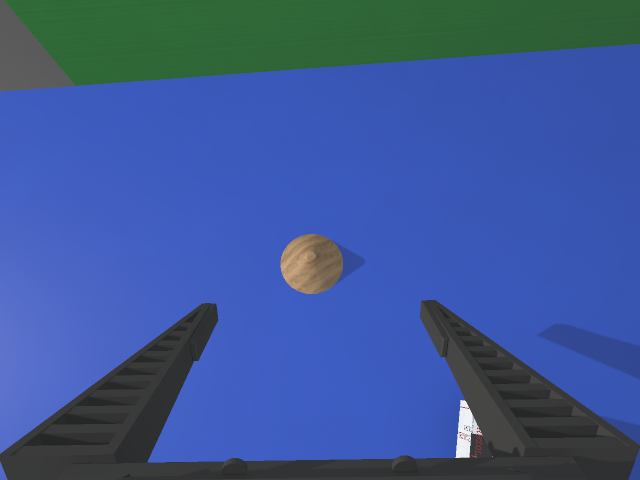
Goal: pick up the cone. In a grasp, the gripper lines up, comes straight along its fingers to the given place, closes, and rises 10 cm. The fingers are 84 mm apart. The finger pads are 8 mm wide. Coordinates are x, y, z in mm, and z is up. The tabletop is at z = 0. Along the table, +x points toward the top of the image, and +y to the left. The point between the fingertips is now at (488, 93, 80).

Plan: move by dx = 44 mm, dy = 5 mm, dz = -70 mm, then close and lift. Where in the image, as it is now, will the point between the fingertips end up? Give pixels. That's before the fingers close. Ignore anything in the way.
(311, 260)

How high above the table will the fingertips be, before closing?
10 mm

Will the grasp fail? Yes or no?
Yes

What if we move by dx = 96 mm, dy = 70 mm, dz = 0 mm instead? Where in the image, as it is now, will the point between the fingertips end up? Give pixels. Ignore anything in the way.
(181, 121)

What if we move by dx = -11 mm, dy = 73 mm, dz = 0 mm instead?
(137, 338)

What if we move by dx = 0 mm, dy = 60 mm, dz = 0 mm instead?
(174, 310)

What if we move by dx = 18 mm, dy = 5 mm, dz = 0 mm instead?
(307, 269)

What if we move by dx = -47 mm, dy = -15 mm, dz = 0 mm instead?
(358, 437)

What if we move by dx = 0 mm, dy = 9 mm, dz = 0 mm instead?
(297, 310)
